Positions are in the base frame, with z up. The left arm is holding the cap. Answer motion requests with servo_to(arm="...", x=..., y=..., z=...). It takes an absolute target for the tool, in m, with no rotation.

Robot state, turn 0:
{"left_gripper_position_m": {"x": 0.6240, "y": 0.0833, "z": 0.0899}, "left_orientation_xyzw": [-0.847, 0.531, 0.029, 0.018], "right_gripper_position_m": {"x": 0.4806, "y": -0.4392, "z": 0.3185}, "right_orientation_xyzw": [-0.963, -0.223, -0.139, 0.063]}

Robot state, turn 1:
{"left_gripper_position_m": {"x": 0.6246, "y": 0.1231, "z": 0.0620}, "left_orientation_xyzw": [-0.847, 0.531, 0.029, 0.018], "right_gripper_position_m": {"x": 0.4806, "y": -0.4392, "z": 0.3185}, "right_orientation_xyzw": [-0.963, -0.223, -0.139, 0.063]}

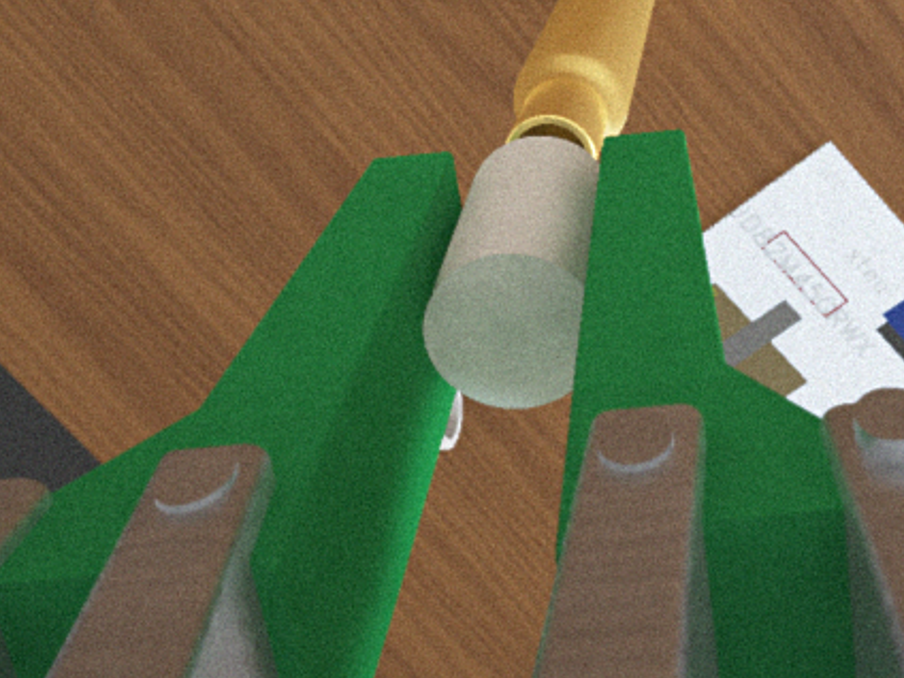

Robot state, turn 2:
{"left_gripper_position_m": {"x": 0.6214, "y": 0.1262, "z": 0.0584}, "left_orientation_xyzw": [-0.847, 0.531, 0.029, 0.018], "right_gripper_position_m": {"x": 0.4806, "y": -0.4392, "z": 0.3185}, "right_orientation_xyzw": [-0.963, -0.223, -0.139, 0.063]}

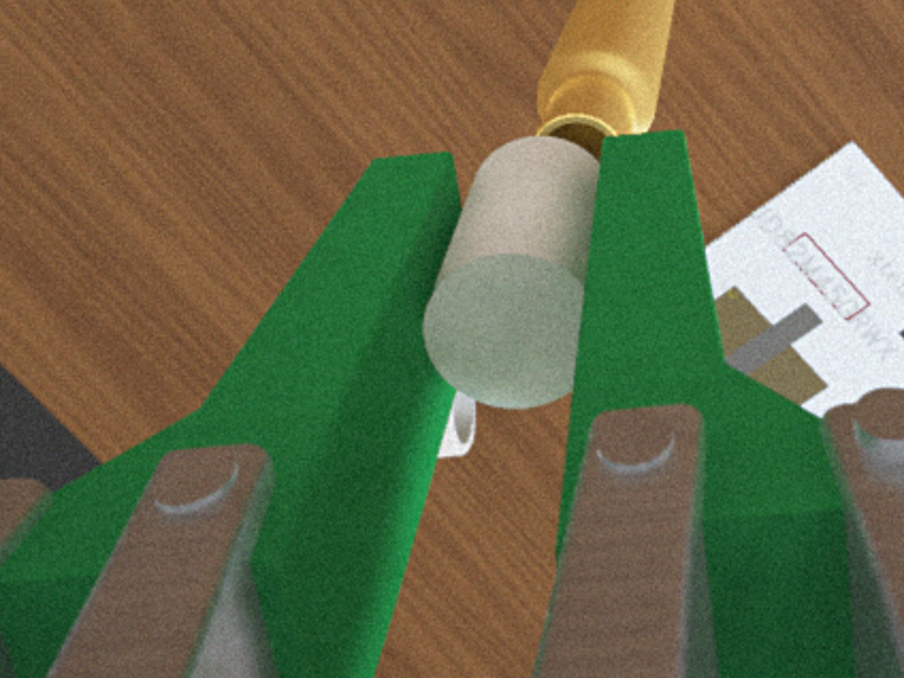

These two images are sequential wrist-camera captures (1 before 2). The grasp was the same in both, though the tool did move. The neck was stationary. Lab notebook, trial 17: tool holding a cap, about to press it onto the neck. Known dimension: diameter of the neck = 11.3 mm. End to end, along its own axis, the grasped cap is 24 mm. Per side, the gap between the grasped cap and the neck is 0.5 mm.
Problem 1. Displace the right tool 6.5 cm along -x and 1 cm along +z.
servo_to(arm="right", x=0.4156, y=-0.4392, z=0.3285)
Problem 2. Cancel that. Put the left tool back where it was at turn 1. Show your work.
Now at {"x": 0.6214, "y": 0.1262, "z": 0.0584}
Move by {"x": 0.0032, "y": -0.0031, "z": 0.0036}
x: 0.6214 + 0.0032 = 0.6246
y: 0.1262 - 0.0031 = 0.1231
z: 0.0584 + 0.0036 = 0.0620
Answer: servo_to(arm="left", x=0.6246, y=0.1231, z=0.0620)
